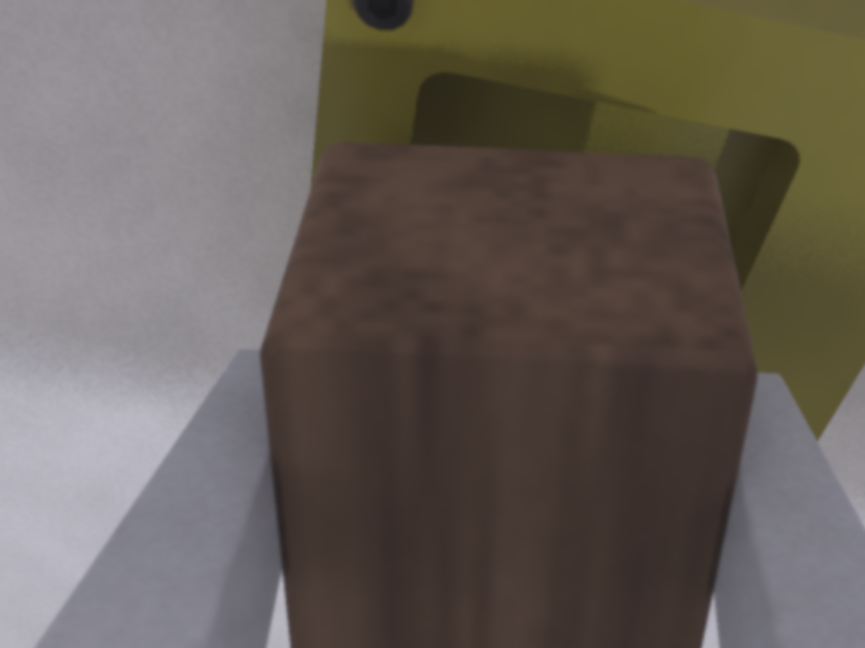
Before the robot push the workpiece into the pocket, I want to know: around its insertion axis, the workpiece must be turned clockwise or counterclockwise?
Clockwise
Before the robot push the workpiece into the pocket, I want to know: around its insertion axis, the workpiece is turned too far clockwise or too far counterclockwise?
Too far counterclockwise
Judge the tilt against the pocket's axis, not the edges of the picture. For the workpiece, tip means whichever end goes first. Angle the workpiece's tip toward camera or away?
toward
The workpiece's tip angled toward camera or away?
away
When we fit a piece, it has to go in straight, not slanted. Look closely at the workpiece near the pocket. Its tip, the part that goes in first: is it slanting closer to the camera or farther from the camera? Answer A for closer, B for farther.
B
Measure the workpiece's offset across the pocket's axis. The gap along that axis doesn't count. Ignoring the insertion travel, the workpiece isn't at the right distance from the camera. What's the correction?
Move it farther from the camera.
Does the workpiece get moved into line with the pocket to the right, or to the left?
right
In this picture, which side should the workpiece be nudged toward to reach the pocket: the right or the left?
It should be nudged toward the right.
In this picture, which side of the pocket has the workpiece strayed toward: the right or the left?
It has strayed toward the left.
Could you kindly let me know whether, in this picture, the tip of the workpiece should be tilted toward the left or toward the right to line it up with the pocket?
The tip should be tilted toward the right.
